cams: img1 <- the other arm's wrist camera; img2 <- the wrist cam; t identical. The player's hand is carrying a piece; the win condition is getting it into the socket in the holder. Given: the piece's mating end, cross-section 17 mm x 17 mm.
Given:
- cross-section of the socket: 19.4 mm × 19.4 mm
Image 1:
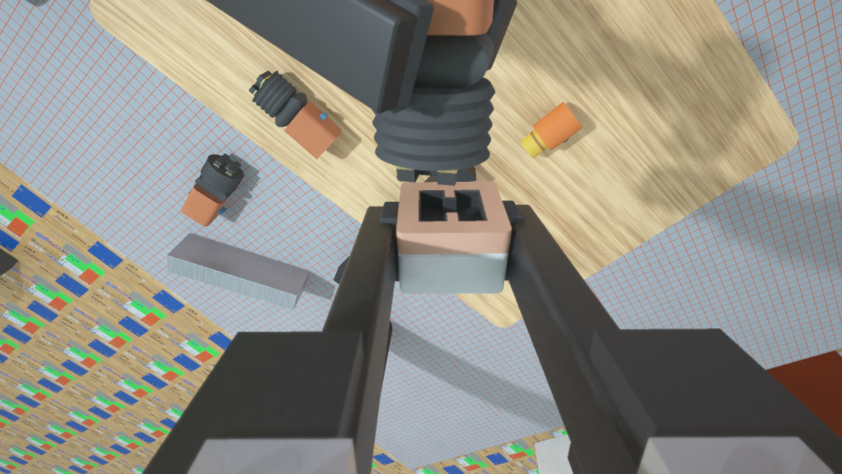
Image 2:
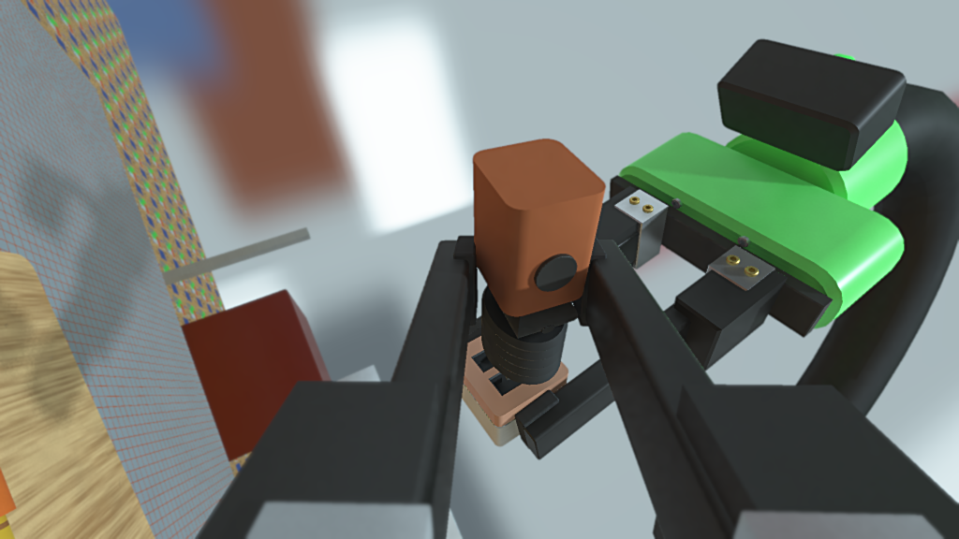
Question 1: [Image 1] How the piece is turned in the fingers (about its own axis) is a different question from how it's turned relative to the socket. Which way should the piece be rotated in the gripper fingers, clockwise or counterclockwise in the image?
Clockwise
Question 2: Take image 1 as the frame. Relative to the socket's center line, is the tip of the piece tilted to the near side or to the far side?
far side
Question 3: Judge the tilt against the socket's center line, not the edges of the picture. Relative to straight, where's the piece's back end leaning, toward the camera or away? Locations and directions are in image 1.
It's leaning toward the camera.
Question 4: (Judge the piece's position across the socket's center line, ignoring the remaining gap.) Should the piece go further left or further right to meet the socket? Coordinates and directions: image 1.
right
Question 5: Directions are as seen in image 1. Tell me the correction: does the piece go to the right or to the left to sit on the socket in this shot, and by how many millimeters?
To the right, 6 millimeters
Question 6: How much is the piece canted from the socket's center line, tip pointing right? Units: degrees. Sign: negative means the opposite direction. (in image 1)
+0.4
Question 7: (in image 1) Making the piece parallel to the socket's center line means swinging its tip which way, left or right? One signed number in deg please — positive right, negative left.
-0.4
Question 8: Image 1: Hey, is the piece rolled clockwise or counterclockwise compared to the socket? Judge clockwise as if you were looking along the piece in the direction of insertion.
clockwise
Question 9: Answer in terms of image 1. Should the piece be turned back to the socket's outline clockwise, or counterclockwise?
counterclockwise
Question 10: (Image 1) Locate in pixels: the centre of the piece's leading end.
[431, 171]
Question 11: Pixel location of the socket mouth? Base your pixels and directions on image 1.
[450, 204]
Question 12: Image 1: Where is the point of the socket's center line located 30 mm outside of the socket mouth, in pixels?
[454, 108]
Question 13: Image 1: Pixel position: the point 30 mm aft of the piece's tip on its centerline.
[431, 64]
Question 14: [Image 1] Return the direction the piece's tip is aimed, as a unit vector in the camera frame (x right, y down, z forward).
[0.02, 0.81, 0.59]
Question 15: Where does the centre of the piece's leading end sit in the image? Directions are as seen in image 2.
[519, 354]
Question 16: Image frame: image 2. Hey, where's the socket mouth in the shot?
[508, 362]
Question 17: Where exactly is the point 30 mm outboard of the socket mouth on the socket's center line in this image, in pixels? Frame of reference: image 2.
[508, 309]
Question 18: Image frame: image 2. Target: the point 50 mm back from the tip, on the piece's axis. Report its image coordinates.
[529, 244]
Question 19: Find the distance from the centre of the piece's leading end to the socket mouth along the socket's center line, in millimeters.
12 mm
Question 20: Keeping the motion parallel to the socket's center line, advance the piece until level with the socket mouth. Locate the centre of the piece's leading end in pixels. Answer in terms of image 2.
[518, 373]
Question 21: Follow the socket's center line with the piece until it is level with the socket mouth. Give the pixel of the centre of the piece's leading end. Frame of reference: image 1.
[431, 205]
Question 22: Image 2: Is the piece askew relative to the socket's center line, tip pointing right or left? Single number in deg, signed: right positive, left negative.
-1.9
